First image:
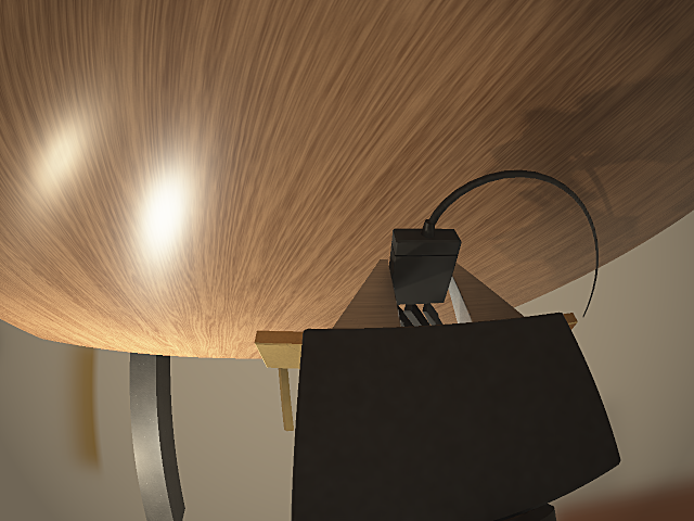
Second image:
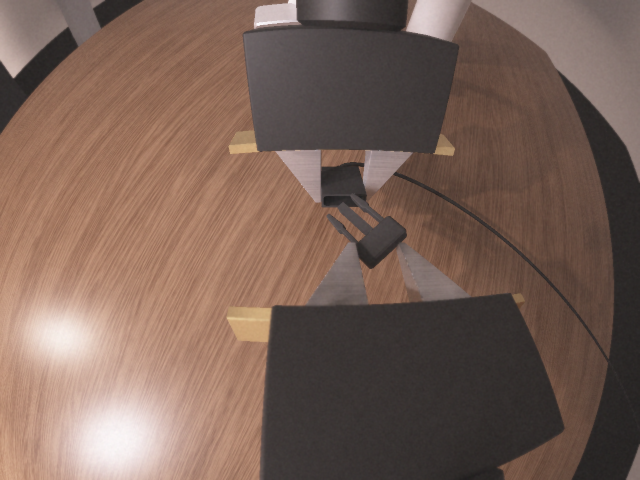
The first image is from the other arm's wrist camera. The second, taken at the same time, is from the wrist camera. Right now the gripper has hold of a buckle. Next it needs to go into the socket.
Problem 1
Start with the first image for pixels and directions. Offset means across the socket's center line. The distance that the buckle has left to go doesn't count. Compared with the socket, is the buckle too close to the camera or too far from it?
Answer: Too close
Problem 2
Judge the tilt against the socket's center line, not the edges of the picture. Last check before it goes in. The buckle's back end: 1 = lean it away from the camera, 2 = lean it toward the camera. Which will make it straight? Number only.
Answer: 2
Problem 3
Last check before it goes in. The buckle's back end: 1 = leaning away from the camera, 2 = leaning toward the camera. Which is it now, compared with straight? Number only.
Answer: 1
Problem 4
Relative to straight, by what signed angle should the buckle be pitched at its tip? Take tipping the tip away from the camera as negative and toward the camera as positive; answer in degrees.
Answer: -13°
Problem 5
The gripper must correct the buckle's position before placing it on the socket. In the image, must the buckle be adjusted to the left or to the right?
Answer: To the right
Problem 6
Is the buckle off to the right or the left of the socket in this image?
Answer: The left
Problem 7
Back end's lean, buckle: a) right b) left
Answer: a
